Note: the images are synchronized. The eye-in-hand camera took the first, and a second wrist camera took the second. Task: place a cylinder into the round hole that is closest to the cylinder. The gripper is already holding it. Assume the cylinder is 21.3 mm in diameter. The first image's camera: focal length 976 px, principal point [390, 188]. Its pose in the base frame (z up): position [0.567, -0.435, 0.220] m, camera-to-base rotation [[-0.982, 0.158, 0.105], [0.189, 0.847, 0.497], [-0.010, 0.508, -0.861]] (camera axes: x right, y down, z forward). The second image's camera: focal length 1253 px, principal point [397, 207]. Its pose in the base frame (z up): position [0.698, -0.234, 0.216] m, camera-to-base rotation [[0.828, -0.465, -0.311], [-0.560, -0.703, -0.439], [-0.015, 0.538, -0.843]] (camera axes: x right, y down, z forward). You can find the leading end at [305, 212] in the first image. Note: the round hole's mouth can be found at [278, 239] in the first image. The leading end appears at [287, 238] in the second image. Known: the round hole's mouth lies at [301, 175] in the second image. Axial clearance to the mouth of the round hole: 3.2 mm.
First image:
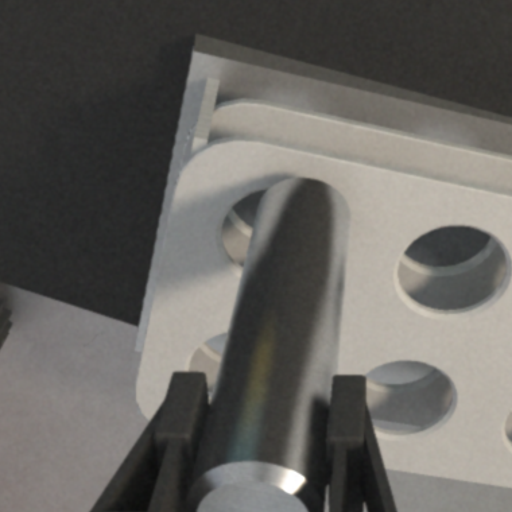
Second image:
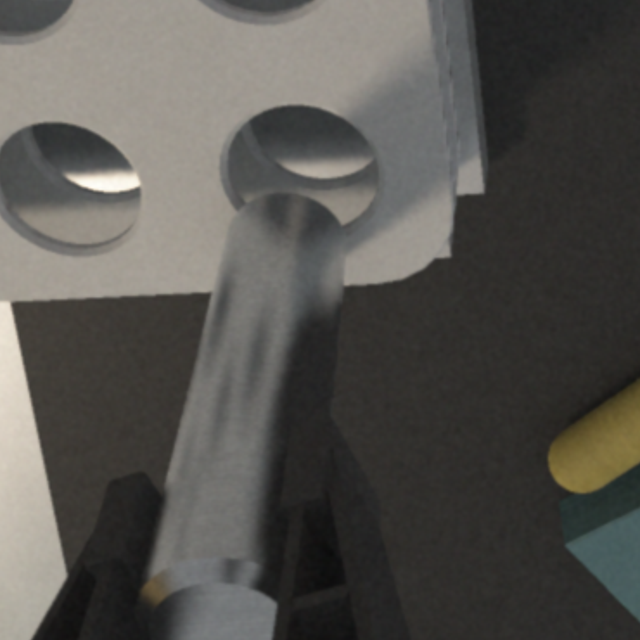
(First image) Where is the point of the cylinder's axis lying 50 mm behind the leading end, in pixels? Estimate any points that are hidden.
[280, 361]
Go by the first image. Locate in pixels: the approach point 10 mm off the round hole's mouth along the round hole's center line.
[276, 264]
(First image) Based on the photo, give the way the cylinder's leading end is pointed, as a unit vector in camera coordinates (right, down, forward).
[0.02, -0.52, 0.85]
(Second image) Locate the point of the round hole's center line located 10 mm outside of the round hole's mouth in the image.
[292, 207]
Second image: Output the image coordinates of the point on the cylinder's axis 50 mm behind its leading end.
[256, 428]
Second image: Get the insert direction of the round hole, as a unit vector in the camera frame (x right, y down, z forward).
[0.09, -0.54, 0.83]
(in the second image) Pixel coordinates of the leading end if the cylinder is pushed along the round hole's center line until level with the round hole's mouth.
[290, 228]
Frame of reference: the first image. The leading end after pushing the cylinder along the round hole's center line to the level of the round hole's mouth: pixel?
[305, 205]
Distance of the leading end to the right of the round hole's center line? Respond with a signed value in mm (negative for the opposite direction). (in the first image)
6
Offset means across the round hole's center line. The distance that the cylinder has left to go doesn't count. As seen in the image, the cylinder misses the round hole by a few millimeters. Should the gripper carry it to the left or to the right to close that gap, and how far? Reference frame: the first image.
To the left, 6 mm
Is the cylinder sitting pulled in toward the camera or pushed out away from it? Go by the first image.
Pulled in toward the camera, 10 mm.
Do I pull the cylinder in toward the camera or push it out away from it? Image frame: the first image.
Push it out away from the camera, 10 mm.
